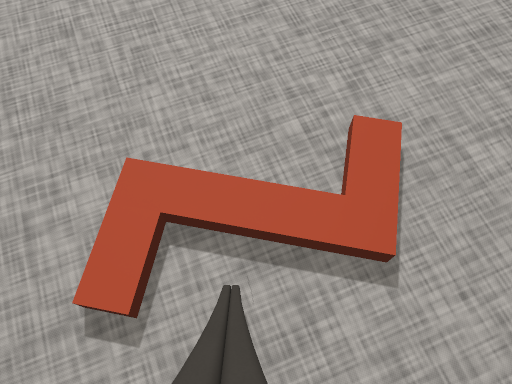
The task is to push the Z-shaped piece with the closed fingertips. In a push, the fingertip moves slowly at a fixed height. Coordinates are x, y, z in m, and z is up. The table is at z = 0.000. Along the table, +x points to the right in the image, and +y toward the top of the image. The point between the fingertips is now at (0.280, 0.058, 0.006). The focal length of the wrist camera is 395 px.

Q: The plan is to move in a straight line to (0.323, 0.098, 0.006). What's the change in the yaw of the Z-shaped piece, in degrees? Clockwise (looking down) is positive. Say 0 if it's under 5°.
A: -13

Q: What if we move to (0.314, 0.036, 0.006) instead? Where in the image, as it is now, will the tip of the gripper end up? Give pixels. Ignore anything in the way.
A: (314, 359)
